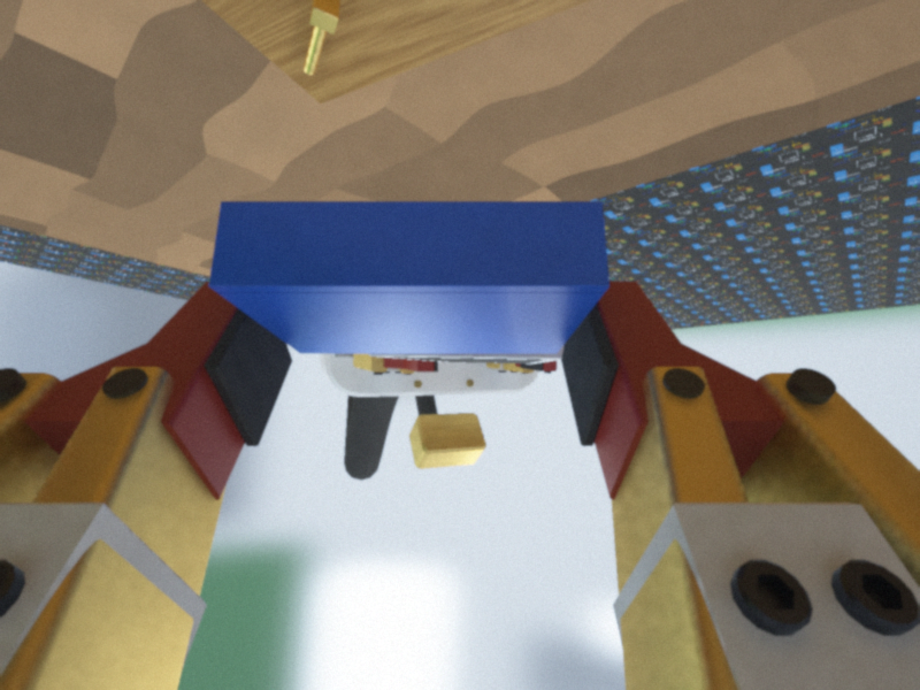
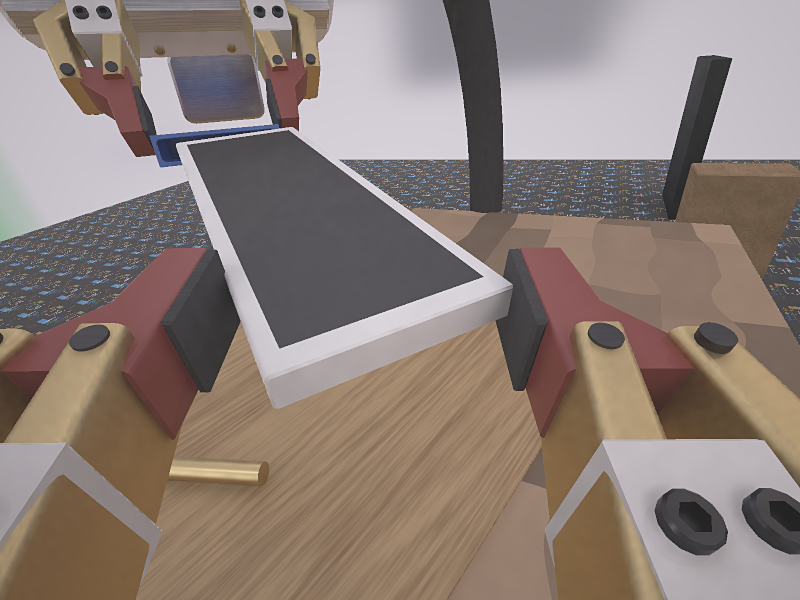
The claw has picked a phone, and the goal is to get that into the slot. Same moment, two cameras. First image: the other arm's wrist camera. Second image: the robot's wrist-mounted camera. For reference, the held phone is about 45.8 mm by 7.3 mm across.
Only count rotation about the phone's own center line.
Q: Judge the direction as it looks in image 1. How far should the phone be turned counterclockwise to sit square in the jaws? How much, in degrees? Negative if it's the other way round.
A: 1

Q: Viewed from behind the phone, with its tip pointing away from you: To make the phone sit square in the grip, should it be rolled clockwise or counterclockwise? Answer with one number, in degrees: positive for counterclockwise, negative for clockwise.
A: -1

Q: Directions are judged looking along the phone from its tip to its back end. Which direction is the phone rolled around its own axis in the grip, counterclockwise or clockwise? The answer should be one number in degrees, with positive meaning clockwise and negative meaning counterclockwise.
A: 1

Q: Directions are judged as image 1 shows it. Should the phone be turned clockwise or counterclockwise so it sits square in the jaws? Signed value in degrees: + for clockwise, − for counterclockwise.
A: -1
